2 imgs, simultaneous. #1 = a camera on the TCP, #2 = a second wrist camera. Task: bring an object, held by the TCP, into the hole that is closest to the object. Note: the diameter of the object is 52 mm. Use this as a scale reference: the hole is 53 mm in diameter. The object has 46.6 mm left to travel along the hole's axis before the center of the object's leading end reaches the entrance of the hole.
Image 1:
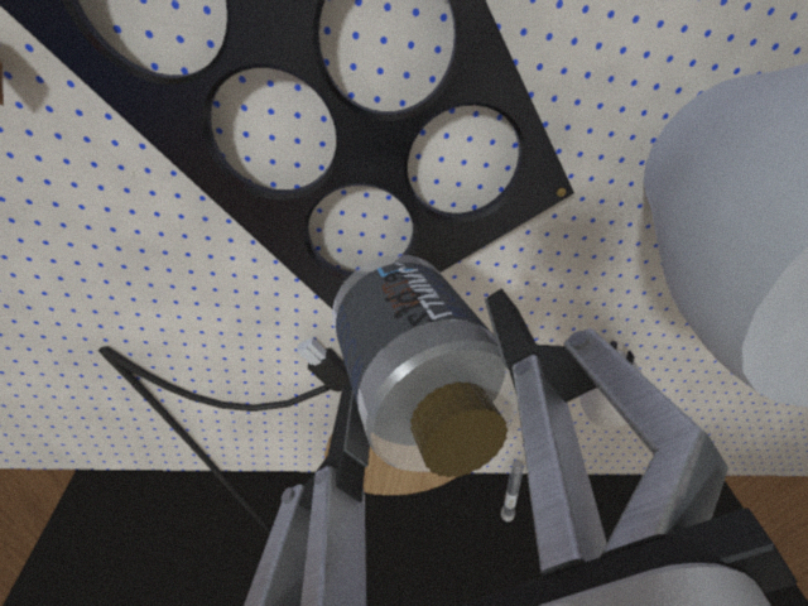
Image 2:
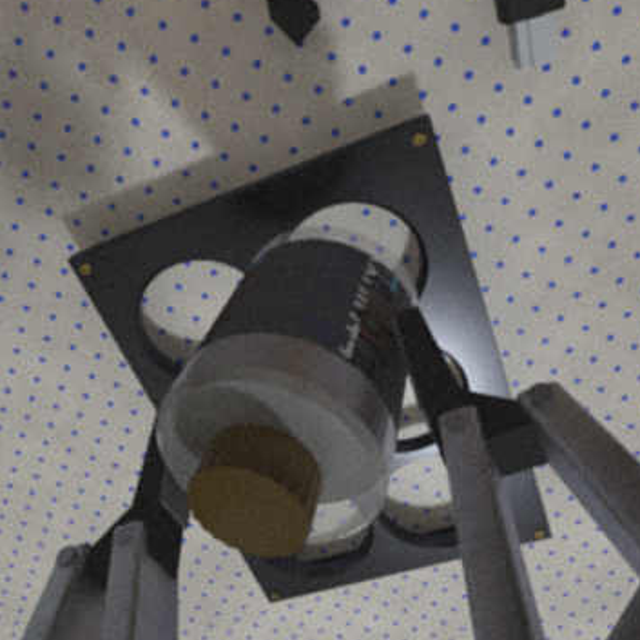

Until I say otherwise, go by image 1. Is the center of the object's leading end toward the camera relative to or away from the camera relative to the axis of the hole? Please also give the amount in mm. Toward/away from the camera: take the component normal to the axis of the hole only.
9 mm away
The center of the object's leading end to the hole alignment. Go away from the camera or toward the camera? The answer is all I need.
toward
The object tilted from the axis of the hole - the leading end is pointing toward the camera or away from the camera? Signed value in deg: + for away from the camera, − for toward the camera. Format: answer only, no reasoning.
10
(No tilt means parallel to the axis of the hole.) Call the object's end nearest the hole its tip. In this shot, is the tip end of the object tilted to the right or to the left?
It's tilted to the left.
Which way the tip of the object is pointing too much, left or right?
It points too much to the left.
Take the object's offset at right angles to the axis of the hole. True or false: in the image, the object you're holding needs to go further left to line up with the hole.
True
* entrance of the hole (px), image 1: (361, 237)
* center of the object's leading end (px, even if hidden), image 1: (391, 308)
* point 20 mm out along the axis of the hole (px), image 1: (361, 259)
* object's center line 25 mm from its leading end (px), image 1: (408, 339)
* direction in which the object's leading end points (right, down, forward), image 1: [-0.29, -0.47, 0.83]
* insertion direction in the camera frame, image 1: [-0.08, -0.63, 0.77]
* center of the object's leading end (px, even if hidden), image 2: (330, 301)
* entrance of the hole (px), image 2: (350, 273)
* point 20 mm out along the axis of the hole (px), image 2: (355, 296)
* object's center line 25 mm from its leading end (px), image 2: (310, 350)
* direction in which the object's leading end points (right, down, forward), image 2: [0.30, -0.53, 0.79]
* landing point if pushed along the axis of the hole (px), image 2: (324, 245)
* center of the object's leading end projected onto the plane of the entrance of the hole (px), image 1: (386, 250)
